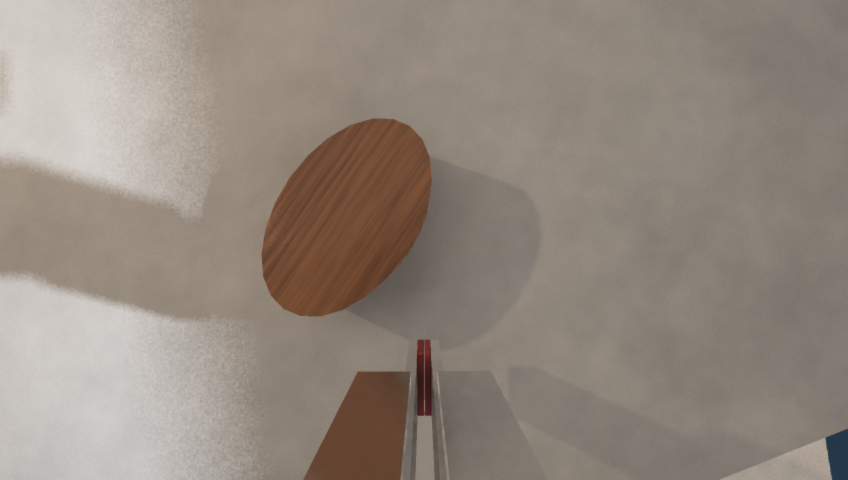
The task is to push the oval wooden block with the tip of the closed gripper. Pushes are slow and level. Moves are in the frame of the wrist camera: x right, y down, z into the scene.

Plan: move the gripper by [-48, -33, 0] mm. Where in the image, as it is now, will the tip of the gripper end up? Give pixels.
[295, 277]

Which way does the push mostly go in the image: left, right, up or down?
left

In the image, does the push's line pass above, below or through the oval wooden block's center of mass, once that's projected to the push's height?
Below it

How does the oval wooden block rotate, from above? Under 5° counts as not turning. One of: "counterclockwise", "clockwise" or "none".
clockwise

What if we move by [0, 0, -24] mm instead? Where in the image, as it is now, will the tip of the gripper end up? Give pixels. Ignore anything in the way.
[424, 389]

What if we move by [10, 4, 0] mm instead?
[449, 378]

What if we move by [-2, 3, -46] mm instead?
[418, 432]
